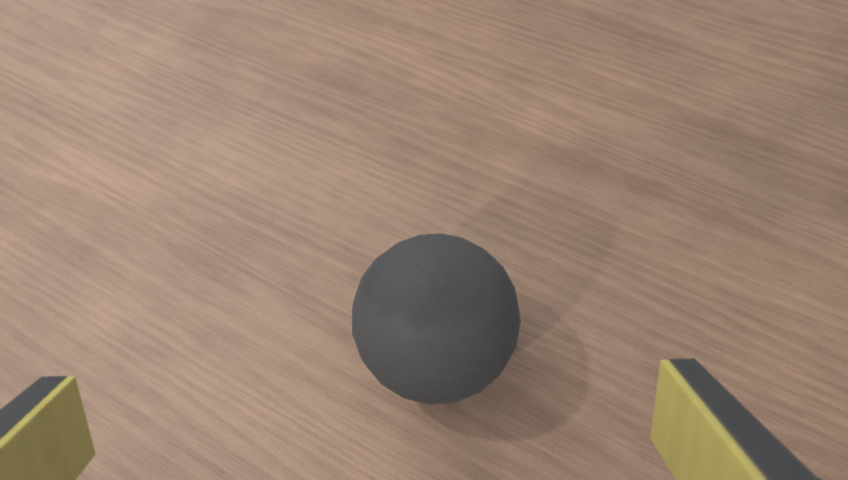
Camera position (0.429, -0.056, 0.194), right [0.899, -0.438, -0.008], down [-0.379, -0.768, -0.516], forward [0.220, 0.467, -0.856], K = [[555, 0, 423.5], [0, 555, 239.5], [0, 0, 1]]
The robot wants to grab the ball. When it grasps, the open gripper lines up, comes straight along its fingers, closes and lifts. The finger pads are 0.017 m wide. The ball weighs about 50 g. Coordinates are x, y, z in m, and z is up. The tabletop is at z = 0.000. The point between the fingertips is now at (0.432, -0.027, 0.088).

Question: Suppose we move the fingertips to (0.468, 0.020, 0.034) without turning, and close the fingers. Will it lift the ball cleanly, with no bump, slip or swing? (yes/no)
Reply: yes

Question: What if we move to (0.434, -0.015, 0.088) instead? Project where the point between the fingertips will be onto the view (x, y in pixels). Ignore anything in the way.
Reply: (356, 346)
